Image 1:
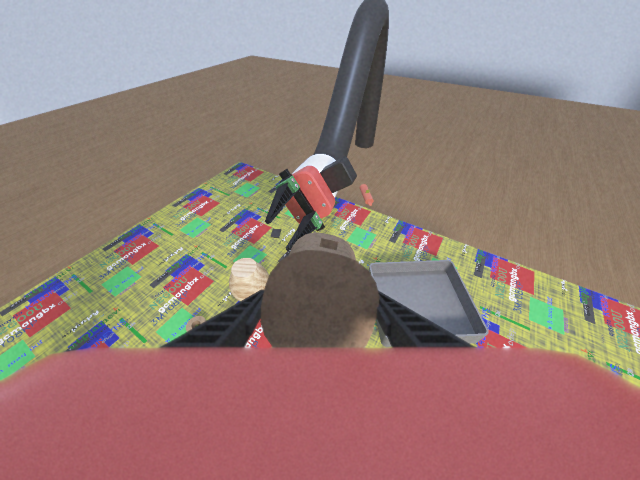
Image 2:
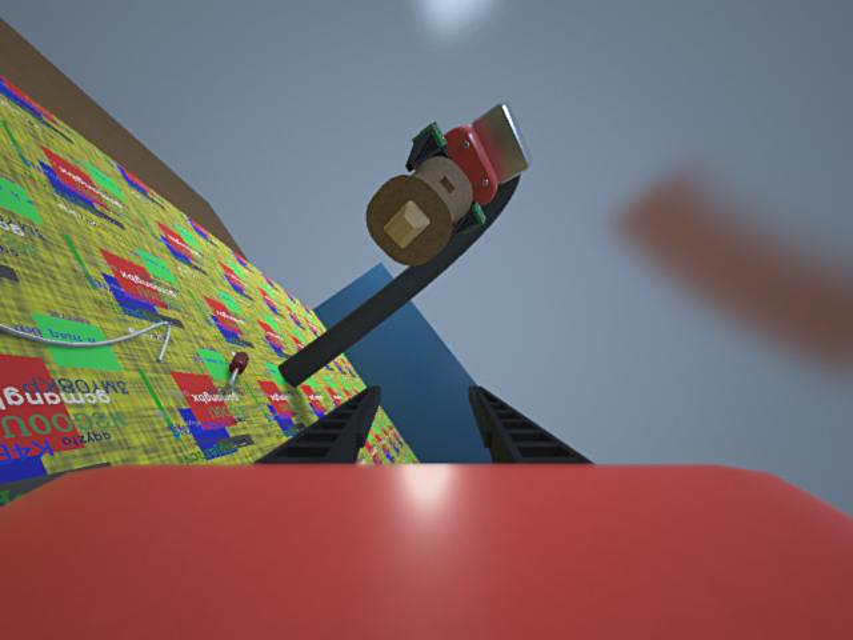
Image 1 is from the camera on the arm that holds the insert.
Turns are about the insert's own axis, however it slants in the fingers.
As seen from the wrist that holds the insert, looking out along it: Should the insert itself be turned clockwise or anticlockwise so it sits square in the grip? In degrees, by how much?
12.6° anticlockwise
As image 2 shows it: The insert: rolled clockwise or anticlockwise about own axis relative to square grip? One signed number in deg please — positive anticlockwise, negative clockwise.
+12.6
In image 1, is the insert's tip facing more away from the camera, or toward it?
away
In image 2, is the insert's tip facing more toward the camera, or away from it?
toward
